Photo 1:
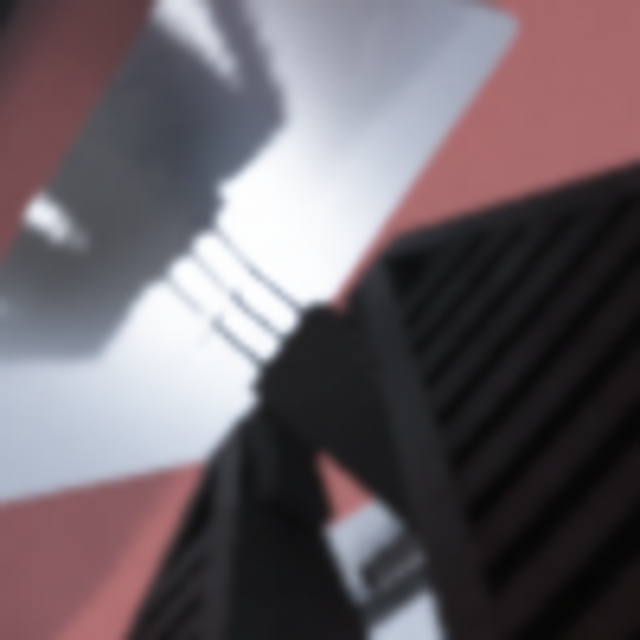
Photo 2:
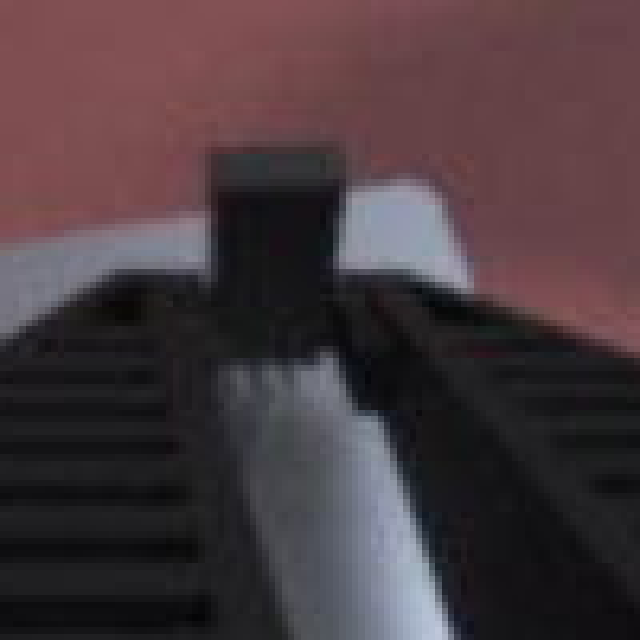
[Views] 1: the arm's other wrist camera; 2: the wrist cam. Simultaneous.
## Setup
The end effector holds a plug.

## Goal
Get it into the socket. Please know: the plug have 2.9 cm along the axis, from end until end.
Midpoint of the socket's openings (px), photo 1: (221, 314)
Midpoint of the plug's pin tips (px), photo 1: (230, 295)
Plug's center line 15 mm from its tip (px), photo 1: (373, 416)
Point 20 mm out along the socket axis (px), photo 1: (398, 492)
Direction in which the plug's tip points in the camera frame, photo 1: [-0.67, -0.60, 0.44]
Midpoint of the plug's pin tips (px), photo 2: (261, 385)
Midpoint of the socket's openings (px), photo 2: (284, 368)
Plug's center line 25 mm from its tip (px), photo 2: (275, 203)
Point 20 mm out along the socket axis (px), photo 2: (319, 224)
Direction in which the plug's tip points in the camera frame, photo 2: [0.07, 0.53, 0.85]
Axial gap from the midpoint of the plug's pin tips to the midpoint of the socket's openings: 0 mm
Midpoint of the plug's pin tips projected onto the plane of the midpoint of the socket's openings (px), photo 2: (261, 387)
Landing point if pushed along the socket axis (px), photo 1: (227, 292)

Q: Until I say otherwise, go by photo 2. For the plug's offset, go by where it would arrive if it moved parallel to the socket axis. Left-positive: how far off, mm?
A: 1 mm

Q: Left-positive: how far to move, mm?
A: -1 mm

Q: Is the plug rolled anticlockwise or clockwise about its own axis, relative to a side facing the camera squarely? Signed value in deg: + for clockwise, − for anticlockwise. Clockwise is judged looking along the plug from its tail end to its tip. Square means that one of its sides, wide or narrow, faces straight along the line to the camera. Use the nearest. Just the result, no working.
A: -8

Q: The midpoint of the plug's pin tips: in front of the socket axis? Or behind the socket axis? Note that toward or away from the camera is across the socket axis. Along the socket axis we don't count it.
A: In front

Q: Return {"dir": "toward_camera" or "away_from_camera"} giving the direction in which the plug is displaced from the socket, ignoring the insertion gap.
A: {"dir": "toward_camera"}

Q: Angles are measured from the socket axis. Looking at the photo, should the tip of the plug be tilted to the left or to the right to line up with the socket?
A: To the left.

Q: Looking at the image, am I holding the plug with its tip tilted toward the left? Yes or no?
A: No

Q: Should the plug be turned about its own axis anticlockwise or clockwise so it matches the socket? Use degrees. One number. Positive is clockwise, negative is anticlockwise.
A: -11

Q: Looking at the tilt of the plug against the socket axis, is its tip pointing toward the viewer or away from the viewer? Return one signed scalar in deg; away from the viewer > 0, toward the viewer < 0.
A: 2
